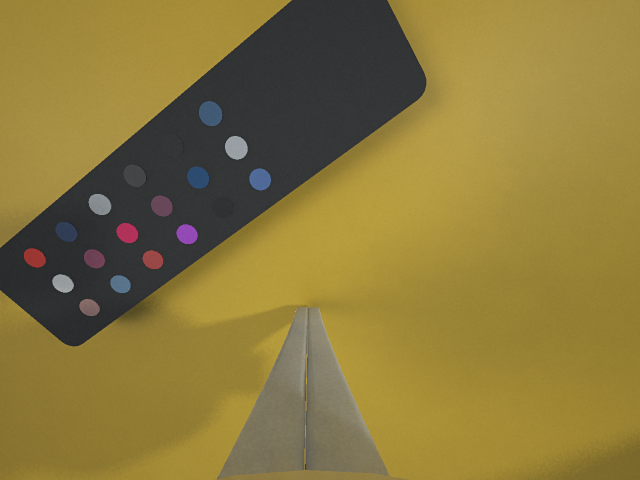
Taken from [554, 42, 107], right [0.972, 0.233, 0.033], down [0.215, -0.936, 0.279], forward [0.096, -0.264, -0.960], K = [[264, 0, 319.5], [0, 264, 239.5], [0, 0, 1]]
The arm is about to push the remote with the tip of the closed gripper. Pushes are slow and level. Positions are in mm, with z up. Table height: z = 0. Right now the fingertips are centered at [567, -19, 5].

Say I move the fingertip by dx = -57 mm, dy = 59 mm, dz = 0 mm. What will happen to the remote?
It slides, and turns counterclockwise by about 15° (seen from above).

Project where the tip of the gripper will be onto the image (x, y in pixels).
[188, 137]

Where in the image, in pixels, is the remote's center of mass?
[199, 183]

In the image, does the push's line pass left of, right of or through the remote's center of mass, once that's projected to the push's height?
Right of it
